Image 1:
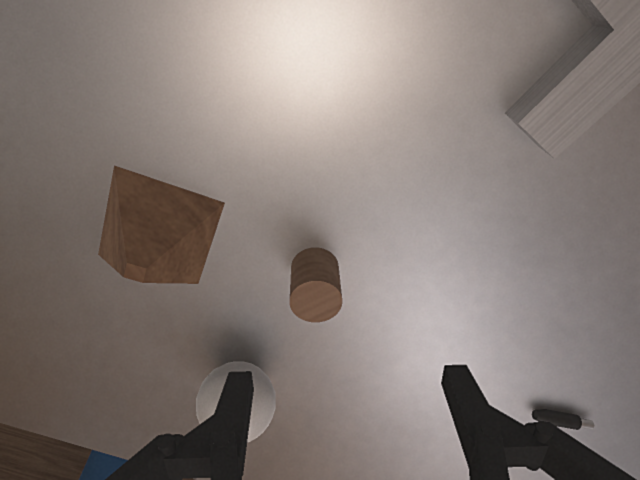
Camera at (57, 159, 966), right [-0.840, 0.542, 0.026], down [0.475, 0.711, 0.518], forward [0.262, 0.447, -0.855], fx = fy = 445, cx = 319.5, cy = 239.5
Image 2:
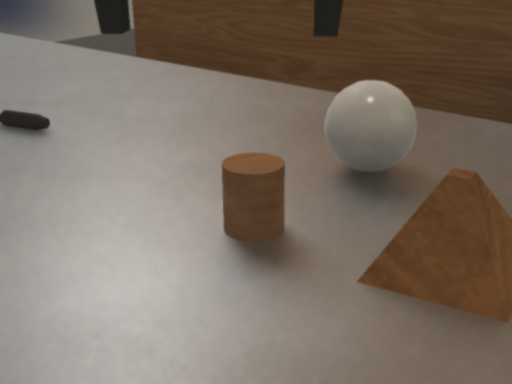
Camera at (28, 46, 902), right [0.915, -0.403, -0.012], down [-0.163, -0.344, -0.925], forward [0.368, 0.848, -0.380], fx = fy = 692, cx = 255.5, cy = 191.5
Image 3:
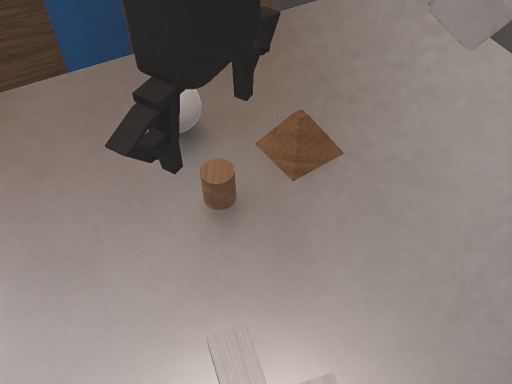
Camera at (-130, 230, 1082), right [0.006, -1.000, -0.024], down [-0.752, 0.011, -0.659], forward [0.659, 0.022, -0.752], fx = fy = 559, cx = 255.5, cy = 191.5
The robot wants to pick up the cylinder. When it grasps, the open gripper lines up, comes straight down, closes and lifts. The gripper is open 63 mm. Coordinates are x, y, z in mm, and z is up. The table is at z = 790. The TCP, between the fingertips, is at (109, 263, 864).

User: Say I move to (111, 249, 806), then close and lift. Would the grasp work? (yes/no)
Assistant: no

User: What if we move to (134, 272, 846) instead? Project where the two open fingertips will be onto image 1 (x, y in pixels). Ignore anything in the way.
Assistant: (220, 383) and (382, 378)

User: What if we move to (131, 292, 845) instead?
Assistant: (257, 404) and (411, 399)

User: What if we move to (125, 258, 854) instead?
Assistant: (211, 369) and (389, 363)
